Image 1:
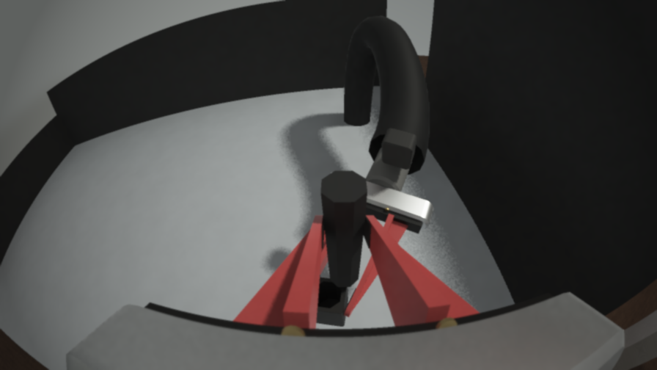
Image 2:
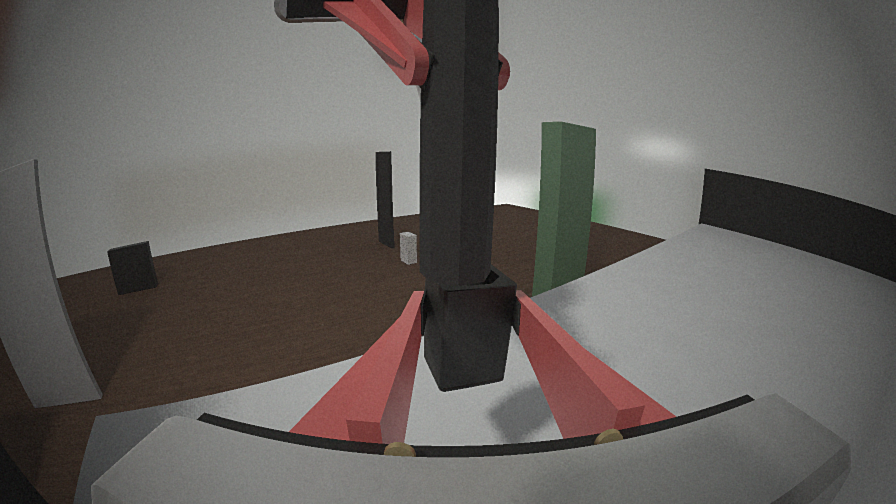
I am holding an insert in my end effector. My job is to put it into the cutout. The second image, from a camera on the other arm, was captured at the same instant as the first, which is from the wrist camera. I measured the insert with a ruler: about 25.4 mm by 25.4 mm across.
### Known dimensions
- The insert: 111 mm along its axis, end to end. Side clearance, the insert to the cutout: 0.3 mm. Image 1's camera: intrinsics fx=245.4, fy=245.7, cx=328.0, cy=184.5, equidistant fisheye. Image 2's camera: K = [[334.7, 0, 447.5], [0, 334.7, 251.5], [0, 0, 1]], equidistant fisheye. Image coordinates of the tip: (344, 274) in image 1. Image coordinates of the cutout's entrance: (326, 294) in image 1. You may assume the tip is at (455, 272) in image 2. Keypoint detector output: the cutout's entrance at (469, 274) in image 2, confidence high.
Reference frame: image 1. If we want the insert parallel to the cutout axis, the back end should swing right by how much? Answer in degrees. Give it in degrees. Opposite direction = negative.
-2
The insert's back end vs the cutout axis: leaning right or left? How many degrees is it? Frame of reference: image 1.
Right, 2°
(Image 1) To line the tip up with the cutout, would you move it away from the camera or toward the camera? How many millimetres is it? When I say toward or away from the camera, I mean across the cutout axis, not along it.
Toward, 13.6 mm
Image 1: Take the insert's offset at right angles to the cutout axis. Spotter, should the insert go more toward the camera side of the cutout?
Yes
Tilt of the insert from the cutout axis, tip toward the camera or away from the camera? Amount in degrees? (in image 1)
0°
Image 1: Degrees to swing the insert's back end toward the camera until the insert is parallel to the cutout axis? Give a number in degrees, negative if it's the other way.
0
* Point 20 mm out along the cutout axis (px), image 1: (324, 286)
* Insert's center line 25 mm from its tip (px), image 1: (344, 261)
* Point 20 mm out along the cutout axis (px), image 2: (472, 231)
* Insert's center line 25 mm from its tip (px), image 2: (457, 208)
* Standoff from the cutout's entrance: 8.5 mm
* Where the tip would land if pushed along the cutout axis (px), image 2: (454, 292)
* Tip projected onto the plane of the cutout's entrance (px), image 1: (344, 278)
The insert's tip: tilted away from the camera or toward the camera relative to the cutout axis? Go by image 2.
Away
